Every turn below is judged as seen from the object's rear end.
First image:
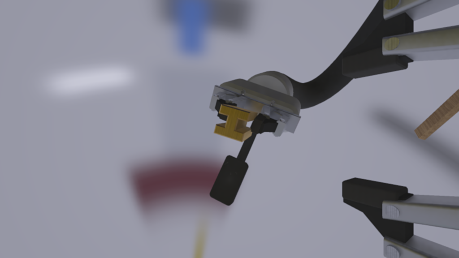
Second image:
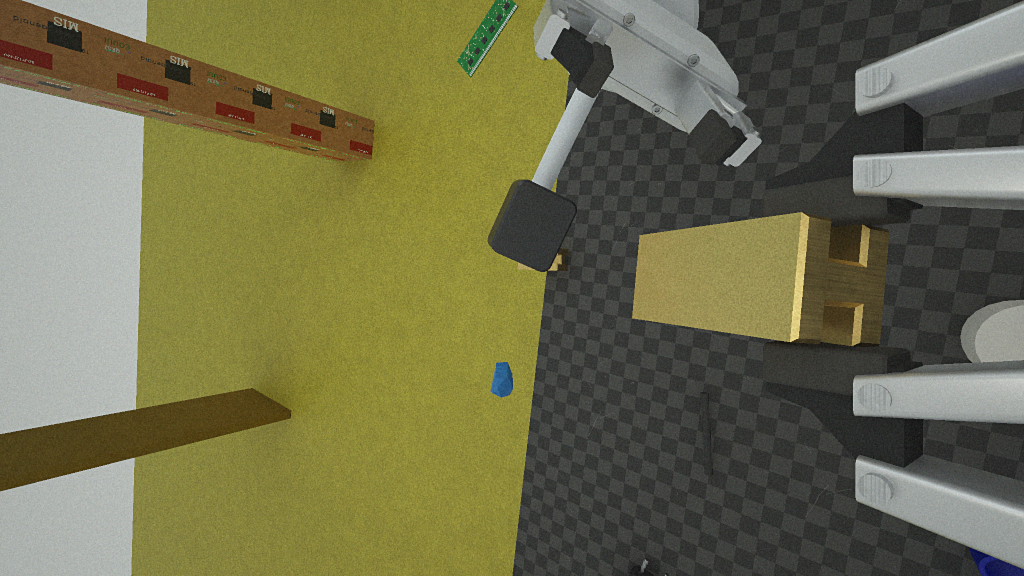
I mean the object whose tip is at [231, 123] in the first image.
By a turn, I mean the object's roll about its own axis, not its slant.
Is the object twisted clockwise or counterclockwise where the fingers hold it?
Clockwise
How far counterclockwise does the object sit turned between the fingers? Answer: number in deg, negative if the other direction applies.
-5
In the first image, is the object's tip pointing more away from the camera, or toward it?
Toward
